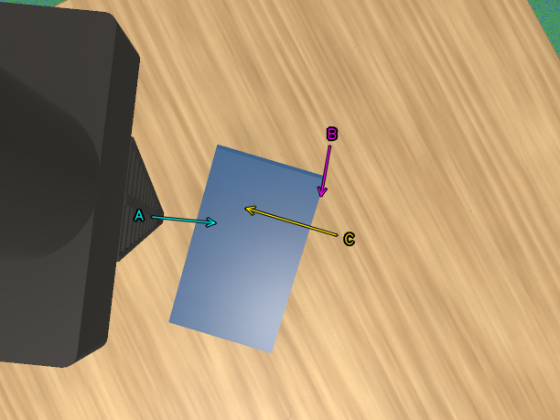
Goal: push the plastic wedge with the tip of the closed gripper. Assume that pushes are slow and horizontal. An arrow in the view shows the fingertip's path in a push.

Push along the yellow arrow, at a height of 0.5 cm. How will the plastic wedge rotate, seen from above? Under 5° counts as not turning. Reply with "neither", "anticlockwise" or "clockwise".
anticlockwise
